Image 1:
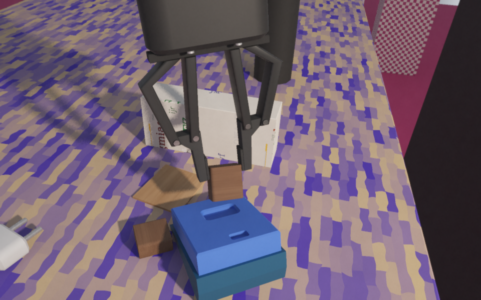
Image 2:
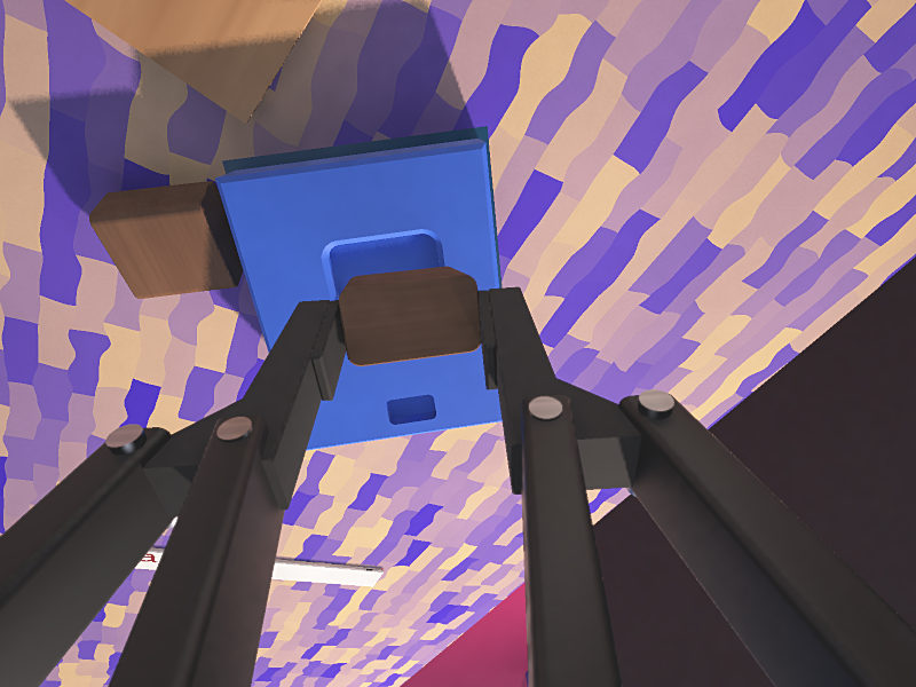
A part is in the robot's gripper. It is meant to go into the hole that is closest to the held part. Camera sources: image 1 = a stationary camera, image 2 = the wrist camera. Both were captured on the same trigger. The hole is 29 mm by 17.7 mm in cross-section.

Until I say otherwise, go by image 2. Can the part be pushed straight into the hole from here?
Not yet. Swing the part's tail end 2° to the left and 13° away from the viewer, pivoting on its leading end. Twist it 3° anticlockwise, as seen from its tail end. Shift the part 5.8 mm to the left and 3.0 mm toward the viewer. Then guide it straight in.
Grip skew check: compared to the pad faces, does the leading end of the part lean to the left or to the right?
left
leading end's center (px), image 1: [225, 198]
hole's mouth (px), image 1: [220, 211]
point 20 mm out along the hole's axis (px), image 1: [218, 190]
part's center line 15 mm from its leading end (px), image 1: [224, 180]
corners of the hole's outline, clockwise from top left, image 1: [201, 211], [232, 203], [239, 211], [207, 220]
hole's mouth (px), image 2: [385, 273]
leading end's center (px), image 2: [405, 303]
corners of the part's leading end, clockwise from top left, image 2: [345, 276], [456, 265], [462, 327], [354, 340]
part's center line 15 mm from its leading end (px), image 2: [409, 311]
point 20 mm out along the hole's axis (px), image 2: [381, 297]
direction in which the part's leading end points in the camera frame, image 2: [-0.16, -0.20, 0.97]
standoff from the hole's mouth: 13.4 mm
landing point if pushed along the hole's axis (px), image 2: [406, 286]
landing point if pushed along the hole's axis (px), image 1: [227, 212]
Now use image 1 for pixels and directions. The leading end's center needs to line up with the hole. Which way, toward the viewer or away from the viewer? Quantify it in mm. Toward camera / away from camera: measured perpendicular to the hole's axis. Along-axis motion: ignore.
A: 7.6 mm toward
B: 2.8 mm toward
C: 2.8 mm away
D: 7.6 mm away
C
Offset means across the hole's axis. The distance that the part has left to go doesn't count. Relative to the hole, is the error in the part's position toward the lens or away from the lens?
Toward the lens
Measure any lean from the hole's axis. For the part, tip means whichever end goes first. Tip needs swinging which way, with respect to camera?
Away from the camera.
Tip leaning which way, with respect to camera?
Toward the camera.
